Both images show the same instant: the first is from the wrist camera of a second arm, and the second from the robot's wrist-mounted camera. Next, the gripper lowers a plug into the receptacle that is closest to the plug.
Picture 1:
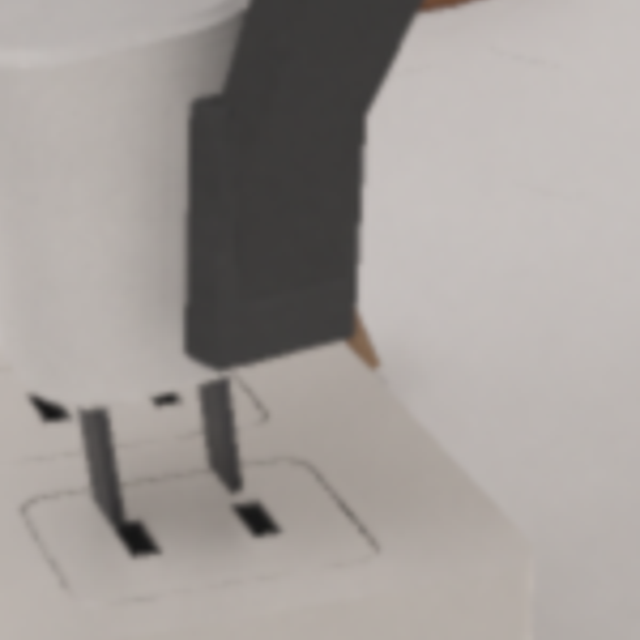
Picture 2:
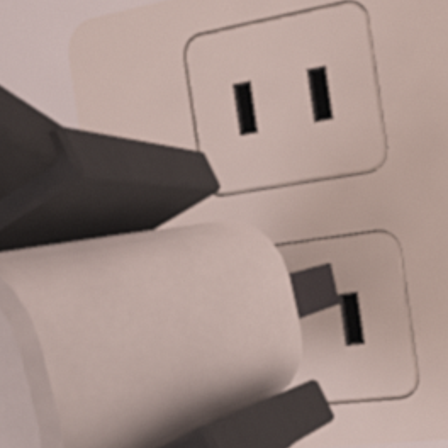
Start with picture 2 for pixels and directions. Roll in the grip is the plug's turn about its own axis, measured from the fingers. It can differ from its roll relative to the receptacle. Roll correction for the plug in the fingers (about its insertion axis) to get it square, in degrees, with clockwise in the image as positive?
-18°
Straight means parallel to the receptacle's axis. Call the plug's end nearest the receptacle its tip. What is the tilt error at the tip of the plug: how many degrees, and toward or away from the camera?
7° toward the camera
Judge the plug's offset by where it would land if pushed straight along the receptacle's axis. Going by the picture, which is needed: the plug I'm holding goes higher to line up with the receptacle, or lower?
lower
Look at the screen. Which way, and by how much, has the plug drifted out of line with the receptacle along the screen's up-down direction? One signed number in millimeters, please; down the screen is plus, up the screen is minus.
-5.5 mm
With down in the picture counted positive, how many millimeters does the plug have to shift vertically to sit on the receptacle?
5.5 mm
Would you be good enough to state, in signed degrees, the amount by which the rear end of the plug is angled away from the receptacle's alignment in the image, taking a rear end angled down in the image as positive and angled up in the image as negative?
+3°
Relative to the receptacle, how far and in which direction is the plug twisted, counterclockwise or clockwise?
It's twisted 3° counterclockwise.
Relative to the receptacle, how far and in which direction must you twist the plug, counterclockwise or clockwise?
Twist it 3° clockwise.
